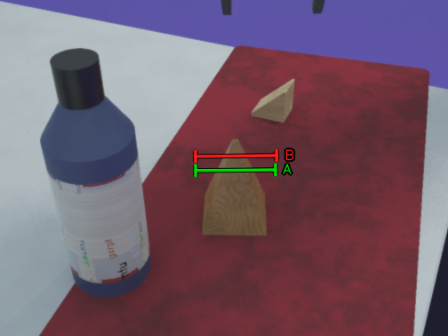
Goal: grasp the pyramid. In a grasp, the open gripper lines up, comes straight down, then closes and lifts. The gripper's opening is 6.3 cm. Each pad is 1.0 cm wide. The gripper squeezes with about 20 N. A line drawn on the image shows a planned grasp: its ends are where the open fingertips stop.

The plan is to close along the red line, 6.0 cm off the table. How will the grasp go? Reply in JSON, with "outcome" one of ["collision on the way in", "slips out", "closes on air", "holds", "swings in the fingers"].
{"outcome": "holds"}
